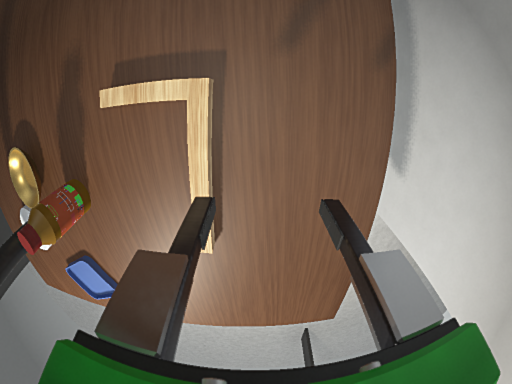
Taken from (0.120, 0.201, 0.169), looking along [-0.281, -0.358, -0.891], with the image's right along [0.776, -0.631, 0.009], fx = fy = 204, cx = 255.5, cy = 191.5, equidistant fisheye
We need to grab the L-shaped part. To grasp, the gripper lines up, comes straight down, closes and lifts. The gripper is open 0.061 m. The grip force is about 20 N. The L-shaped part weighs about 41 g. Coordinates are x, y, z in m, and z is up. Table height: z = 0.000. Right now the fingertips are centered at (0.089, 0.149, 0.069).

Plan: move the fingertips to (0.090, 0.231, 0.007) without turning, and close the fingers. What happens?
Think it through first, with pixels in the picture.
Open fingertips: (164, 95) and (239, 91)
Their height above the table: 0.007 m
Way in: a finger hits the L-shaped part at (147, 101).
Answer: A finger hits the L-shaped part on the way in.

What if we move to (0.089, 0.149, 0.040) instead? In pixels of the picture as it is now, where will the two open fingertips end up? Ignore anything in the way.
(222, 182) and (308, 184)

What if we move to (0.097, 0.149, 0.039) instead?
(231, 174) and (317, 177)

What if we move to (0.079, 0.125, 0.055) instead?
(234, 224) and (319, 225)
